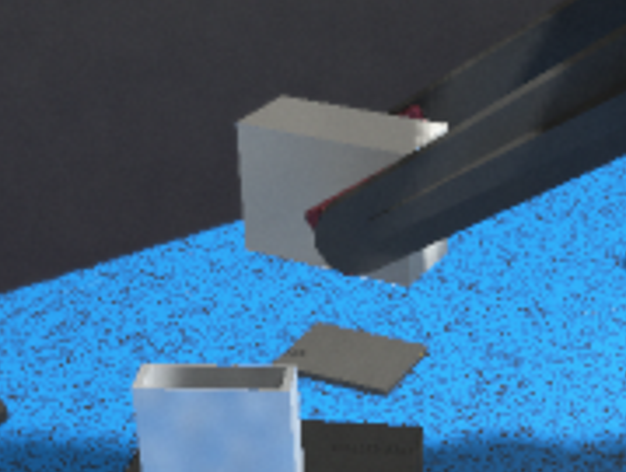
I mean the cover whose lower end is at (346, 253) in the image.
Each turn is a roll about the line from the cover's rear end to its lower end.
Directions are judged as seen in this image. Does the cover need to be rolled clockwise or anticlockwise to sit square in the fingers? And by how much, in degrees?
24.3° anticlockwise
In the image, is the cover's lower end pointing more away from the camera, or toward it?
away
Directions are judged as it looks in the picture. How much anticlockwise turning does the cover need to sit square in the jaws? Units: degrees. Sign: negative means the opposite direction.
24.3
